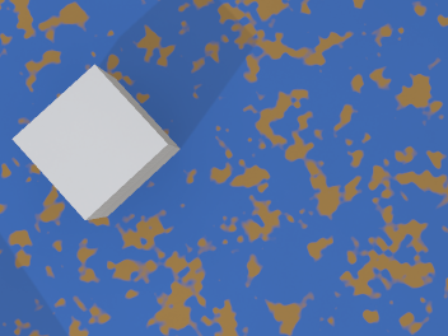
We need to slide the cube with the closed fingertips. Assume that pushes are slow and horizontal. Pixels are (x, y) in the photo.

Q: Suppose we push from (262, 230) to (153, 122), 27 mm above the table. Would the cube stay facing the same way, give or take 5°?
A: No.
